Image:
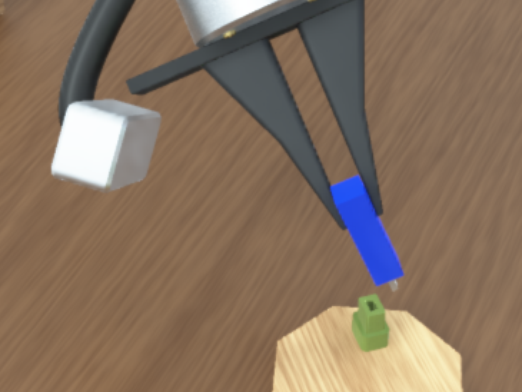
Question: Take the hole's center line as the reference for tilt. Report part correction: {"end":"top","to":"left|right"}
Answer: {"end":"top","to":"right"}
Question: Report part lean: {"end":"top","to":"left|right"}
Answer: {"end":"top","to":"left"}
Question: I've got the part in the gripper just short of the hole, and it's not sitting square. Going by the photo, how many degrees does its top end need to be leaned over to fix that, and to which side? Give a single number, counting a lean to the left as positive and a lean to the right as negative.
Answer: -22°
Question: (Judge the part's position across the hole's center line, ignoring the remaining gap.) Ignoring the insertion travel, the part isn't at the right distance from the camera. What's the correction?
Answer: Move it farther from the camera.
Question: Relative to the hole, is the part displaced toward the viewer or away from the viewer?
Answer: Toward the viewer
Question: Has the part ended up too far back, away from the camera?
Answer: No
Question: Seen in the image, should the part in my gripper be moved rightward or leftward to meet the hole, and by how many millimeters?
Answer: Leftward, 8.1 mm
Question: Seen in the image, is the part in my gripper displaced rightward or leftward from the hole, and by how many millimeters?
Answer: Rightward, 8.1 mm
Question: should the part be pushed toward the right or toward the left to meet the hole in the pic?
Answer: toward the left
